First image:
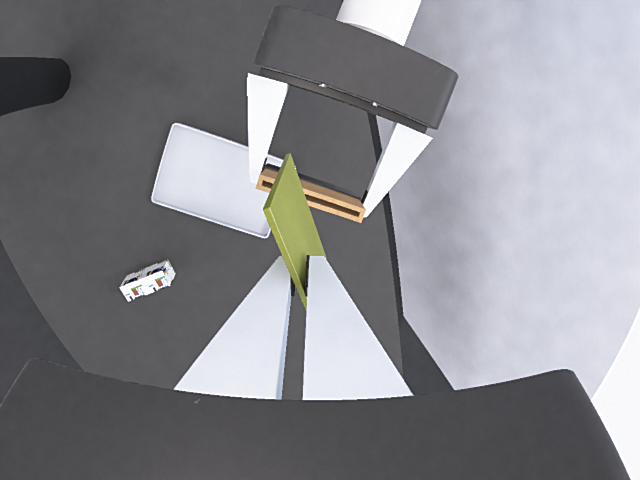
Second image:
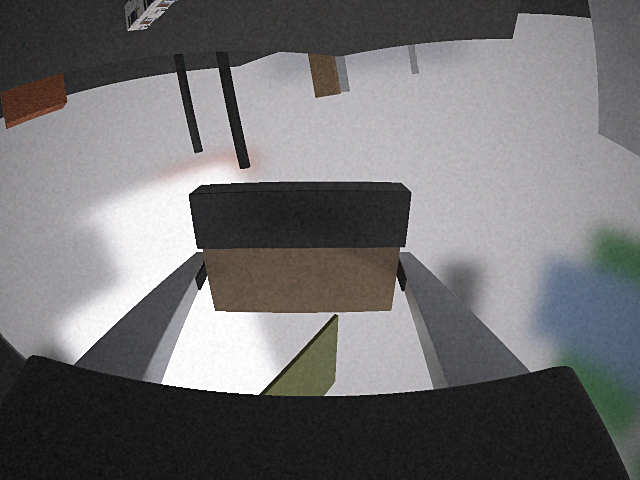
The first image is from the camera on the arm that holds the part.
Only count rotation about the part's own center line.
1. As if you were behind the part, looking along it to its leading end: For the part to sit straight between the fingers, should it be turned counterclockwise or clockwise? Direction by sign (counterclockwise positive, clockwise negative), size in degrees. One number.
-16.8
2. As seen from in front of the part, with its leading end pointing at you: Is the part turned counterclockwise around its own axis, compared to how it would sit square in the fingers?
no
